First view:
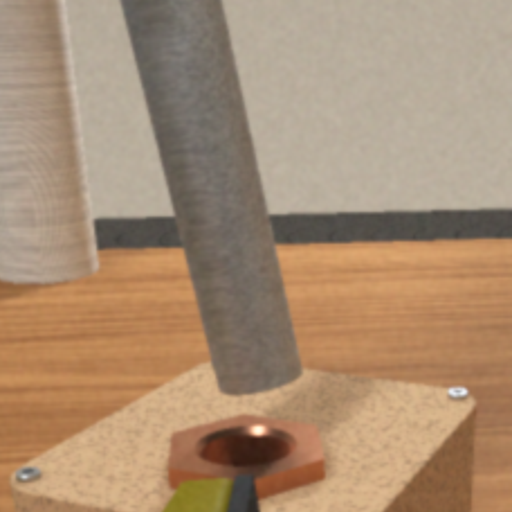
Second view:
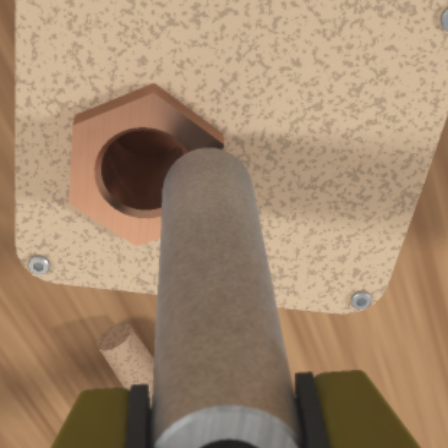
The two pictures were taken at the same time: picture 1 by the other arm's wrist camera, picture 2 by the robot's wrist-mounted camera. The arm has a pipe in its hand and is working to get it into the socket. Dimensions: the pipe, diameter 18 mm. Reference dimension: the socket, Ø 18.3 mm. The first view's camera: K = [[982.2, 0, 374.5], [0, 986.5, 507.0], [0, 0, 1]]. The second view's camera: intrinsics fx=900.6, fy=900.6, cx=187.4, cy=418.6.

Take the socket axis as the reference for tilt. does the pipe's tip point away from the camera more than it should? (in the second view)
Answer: yes
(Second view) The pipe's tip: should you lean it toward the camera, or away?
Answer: toward
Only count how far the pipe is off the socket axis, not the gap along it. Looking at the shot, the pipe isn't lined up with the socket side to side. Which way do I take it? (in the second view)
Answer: Left
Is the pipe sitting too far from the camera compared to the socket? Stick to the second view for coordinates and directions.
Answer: No
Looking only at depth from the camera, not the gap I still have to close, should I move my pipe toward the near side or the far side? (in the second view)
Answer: Toward the far side.
